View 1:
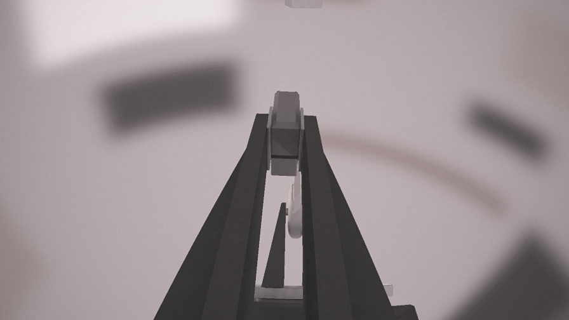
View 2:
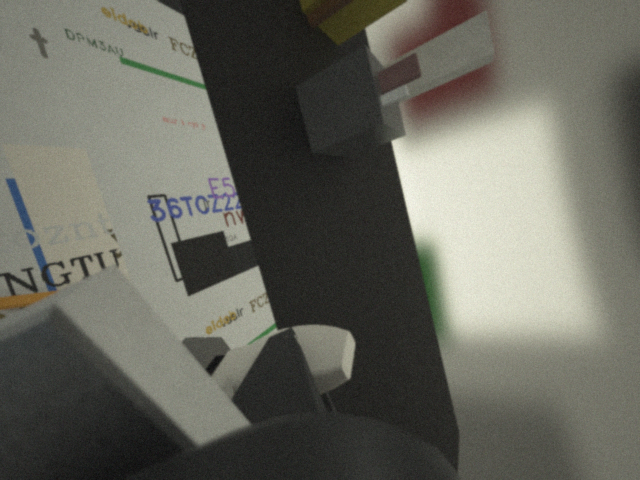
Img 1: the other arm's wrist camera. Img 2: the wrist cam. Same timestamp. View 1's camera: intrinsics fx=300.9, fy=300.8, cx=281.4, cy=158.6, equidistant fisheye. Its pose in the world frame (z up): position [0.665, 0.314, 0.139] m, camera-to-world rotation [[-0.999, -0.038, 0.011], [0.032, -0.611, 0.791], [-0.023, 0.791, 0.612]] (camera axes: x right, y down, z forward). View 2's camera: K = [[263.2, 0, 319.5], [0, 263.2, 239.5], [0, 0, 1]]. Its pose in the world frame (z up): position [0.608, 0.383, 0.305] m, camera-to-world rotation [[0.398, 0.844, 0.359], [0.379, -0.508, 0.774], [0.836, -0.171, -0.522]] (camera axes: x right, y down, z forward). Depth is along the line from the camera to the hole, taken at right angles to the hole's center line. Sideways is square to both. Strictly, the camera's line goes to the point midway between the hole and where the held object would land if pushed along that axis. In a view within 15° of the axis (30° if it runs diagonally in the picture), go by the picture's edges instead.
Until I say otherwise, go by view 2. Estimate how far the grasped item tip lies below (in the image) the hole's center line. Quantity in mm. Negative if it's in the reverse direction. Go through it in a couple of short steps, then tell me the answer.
Leading end at x=220, y=369, hole at x=205, y=376
Gap along the axis ≈ 14.3 mm
Pushed straight in, it lands at x=192, y=367
Its miss has a component of 7.7 px toward the top of the picture
Scale that way ≈ 3.36 px/mm
Offset = 7.7 / 3.36 = 2.3 mm
Answer: -2.3
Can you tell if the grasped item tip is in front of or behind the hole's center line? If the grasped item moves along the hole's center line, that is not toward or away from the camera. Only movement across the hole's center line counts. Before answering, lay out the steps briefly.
View 2: leading end at x=220, y=369, hole at x=205, y=376
View 1: leading end at x=297, y=182, hole at x=284, y=155
Let g be the gap along the axis, d the offset away from view 2's camera, and s the offset downward in view 2
s ≈ -2.3 mm
In view 2 it looks 4.0 mm out along the axis: 0.61 g + 0.79 d + 0.01 s = 4.0
In view 1 it looks 11.9 mm out along the axis: 0.78 g - 0.34 d + 0.53 s = 11.9
Solving: g = 14.2 mm, d = -5.9 mm
Answer: In front
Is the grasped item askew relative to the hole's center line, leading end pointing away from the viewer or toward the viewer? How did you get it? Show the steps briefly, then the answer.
If it were straight, the grasped item would be seen about 40° from end-on
It's seen about 42° from end-on
Its tail end leans 42 - 40 = 2° away from the viewer, so its leading end points toward the viewer
Answer: Toward
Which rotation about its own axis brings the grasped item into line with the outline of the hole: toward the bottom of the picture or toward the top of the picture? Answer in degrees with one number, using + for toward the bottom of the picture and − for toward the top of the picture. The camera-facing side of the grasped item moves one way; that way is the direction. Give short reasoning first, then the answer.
Across its leading end, its midline runs from x=205, y=394 to x=234, y=348
Matched to the hole, that would run from x=205, y=394 to x=234, y=348
So it's rolled about 0°
Answer: 0
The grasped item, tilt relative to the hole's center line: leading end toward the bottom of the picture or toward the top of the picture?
Down
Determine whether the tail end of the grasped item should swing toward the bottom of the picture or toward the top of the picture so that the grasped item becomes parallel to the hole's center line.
Down
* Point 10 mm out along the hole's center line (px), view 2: x=224, y=378
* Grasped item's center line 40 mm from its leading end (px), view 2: x=336, y=355
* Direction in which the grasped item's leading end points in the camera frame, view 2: [-0.87, 0.29, 0.40]
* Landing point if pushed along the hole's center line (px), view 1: x=299, y=157
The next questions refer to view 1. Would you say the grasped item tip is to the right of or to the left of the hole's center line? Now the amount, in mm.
Right, 6.2 mm
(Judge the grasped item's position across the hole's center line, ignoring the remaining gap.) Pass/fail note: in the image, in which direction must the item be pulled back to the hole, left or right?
Left
